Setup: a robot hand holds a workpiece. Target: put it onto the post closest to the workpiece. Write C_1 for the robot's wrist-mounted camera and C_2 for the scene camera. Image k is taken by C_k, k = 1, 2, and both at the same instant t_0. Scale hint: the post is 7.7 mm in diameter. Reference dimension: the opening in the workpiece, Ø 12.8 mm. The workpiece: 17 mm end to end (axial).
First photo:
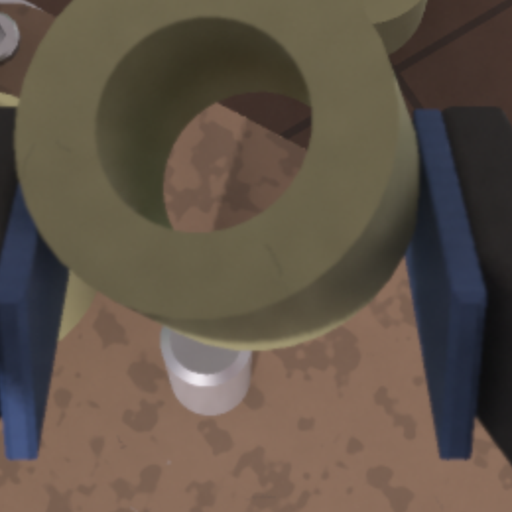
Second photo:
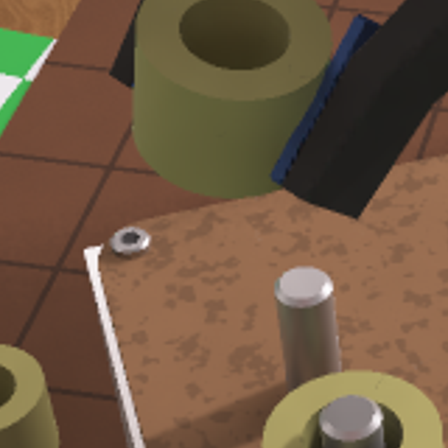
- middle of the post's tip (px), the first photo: (206, 338)
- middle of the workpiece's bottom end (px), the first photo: (255, 183)
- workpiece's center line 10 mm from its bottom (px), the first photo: (225, 149)
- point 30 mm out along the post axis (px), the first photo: (197, 258)
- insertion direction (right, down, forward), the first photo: [0.00, 0.32, 0.95]
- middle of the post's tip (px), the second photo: (302, 282)
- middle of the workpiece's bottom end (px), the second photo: (226, 132)
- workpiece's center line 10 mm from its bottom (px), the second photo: (231, 73)
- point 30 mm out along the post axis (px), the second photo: (281, 105)
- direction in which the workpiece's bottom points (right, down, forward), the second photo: [-0.20, 0.64, 0.75]
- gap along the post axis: 27.3 mm
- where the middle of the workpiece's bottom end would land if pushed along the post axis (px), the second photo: (250, 291)
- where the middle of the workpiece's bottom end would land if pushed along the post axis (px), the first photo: (252, 269)
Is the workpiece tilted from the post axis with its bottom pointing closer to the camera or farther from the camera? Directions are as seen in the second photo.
farther
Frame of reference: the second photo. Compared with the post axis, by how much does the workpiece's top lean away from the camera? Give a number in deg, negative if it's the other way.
-7
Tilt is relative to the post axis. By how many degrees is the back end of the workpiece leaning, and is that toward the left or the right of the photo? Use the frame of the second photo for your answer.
9°, toward the right.
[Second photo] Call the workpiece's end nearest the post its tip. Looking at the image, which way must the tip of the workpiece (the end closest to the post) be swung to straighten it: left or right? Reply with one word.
right
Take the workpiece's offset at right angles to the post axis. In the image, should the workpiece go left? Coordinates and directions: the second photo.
No
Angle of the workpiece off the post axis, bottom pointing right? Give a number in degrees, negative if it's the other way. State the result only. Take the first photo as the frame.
11
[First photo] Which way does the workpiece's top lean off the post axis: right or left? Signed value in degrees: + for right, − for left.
-11
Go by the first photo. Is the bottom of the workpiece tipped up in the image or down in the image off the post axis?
up
